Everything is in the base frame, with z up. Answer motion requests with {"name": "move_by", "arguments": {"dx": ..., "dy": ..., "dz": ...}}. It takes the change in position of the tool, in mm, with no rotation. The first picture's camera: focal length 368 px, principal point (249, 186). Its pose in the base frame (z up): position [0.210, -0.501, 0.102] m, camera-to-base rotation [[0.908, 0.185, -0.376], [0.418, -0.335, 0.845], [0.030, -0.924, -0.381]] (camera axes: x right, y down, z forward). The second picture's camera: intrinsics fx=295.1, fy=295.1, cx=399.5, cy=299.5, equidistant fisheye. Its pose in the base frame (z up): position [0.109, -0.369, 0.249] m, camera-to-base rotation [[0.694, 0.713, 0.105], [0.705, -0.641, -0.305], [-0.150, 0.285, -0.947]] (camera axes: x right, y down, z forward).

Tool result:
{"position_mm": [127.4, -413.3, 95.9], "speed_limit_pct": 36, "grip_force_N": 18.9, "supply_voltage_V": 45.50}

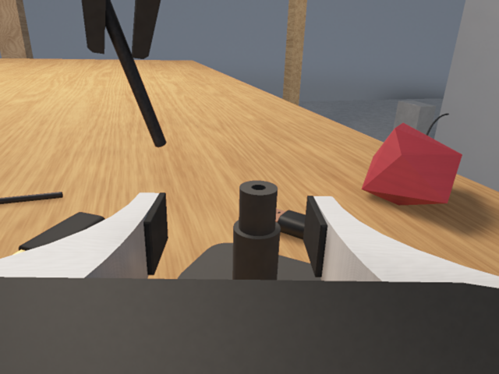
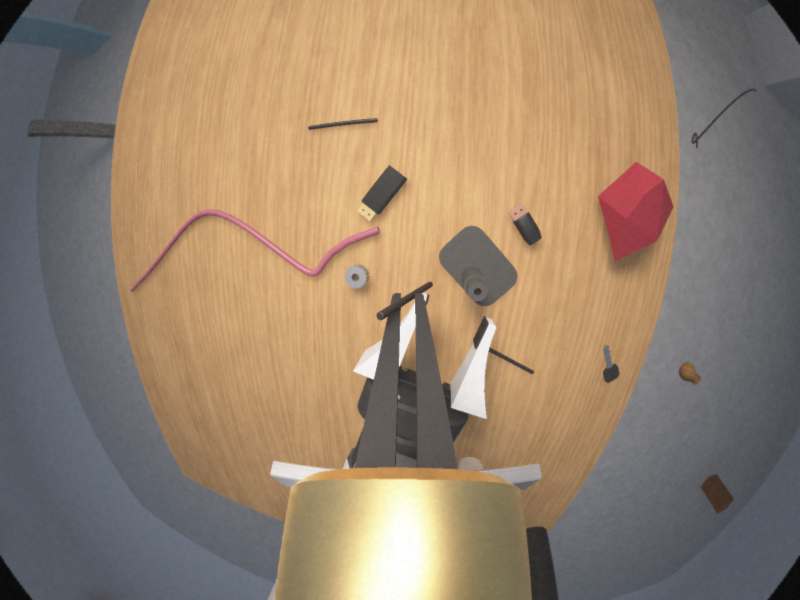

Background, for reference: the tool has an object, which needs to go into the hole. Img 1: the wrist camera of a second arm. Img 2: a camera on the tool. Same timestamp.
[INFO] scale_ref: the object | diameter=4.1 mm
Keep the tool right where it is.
{"name": "move_by", "arguments": {"dx": 0.0, "dy": 0.0, "dz": 0.0}}
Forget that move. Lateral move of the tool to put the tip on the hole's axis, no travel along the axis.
{"name": "move_by", "arguments": {"dx": 28.2, "dy": 17.7, "dz": 0.0}}
